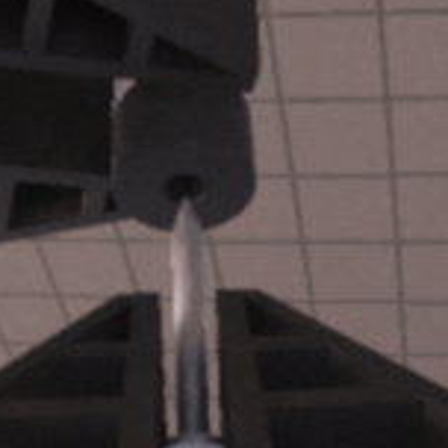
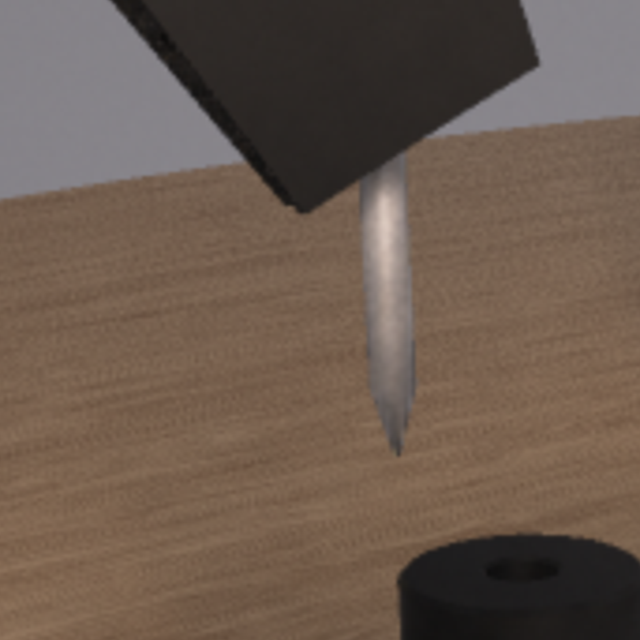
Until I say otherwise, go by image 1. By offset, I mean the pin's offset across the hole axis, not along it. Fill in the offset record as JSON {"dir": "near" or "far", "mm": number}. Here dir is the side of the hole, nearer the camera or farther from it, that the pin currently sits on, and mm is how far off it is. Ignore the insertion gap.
{"dir": "near", "mm": 8}
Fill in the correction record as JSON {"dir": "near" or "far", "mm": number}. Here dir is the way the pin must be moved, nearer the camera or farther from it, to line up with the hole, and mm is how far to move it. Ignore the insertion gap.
{"dir": "far", "mm": 8}
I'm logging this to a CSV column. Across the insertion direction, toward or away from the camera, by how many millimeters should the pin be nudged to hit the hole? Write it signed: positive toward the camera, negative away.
-8
